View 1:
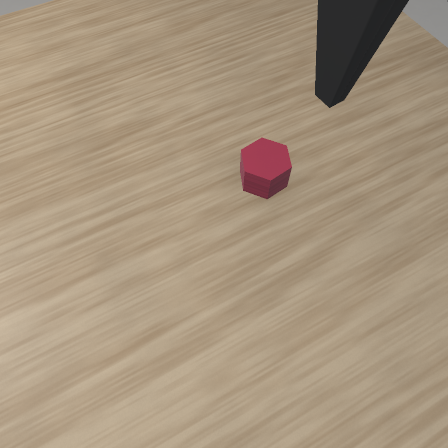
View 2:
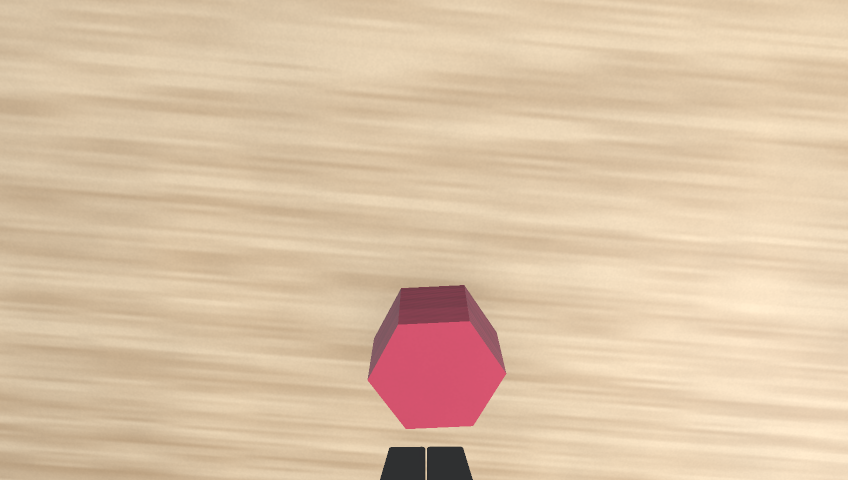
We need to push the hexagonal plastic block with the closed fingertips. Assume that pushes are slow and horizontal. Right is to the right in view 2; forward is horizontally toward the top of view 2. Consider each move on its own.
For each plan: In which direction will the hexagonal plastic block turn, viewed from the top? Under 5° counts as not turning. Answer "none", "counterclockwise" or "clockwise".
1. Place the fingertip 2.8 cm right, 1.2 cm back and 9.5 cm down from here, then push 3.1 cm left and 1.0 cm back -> counterclockwise
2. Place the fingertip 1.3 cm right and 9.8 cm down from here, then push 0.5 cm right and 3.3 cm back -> clockwise
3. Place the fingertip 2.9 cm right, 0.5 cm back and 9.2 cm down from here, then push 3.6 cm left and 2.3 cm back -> counterclockwise
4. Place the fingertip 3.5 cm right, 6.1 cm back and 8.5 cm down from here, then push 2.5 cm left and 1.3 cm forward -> clockwise
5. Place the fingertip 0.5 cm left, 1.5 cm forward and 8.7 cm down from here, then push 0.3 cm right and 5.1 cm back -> counterclockwise
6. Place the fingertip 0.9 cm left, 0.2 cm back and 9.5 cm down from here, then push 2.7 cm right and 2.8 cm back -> clockwise
